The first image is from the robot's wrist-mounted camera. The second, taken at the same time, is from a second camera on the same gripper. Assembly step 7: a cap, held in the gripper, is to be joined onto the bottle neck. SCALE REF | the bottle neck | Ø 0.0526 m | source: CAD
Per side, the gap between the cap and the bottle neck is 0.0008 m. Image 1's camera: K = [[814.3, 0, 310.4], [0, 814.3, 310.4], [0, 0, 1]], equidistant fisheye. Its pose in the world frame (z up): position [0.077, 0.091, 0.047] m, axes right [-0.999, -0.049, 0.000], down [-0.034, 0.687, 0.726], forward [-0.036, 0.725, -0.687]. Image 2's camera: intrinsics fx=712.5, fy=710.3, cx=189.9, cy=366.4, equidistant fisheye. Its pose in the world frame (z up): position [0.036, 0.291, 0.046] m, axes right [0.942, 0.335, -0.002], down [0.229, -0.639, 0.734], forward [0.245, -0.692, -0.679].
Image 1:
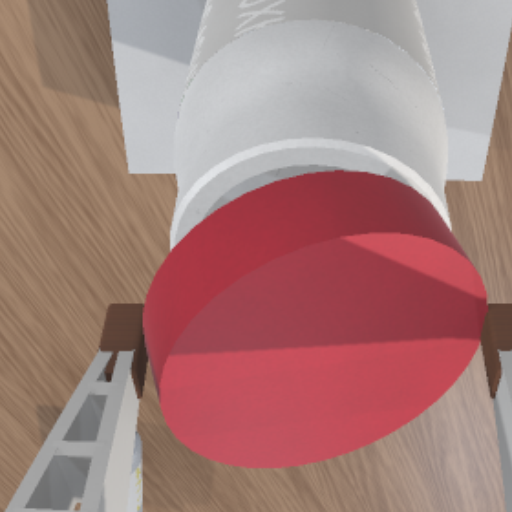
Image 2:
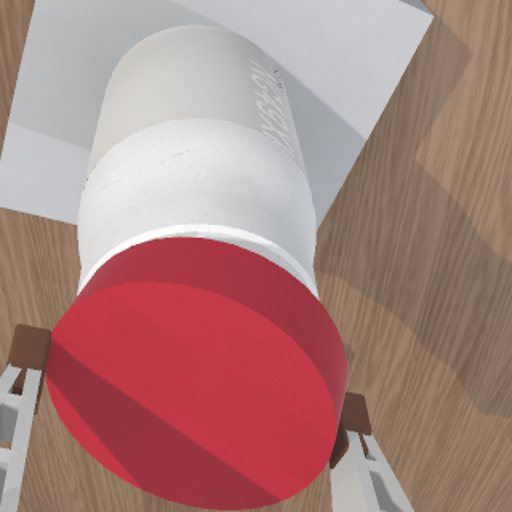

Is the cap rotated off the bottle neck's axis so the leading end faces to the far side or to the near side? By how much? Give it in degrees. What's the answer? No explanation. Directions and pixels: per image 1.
1° to the near side
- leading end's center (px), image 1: (302, 301)
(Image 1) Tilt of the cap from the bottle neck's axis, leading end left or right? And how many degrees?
18° left
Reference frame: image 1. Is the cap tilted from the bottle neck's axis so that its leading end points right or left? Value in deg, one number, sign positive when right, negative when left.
-18
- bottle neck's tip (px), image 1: (311, 259)
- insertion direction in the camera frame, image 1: [0.00, -0.73, 0.69]
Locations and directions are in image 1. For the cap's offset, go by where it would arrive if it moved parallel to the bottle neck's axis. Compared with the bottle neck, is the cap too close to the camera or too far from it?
Too far
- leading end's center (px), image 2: (206, 359)
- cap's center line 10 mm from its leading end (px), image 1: (320, 342)
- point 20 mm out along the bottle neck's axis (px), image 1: (311, 341)
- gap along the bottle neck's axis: 10 mm
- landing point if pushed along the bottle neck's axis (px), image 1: (302, 263)
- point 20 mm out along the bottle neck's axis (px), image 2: (198, 399)
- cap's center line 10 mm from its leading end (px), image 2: (192, 392)
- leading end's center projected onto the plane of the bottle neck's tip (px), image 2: (206, 325)
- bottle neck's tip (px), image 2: (197, 327)
